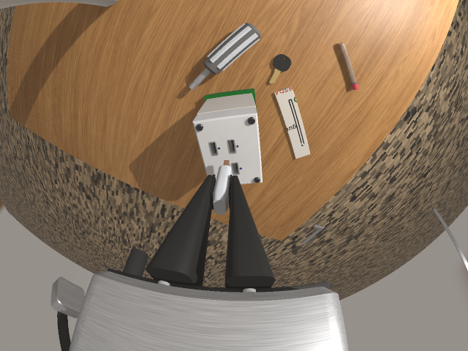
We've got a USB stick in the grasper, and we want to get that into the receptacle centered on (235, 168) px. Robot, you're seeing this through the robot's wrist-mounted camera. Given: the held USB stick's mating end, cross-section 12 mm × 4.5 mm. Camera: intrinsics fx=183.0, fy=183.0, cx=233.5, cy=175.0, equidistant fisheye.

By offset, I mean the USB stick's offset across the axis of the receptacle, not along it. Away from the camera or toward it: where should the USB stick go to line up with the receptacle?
Away from it
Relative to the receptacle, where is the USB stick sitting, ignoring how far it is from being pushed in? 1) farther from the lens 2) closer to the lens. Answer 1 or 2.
2
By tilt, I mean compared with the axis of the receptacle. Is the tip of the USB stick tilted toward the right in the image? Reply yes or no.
yes
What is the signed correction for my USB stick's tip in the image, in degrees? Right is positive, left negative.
-2°
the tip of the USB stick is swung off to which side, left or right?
right
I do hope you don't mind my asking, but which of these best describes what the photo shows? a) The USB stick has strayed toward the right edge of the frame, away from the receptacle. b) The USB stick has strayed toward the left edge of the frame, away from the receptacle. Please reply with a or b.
b
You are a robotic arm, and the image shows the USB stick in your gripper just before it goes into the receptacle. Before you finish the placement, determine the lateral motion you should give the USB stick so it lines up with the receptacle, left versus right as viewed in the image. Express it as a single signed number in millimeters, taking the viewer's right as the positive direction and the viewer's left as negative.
+7.9 mm
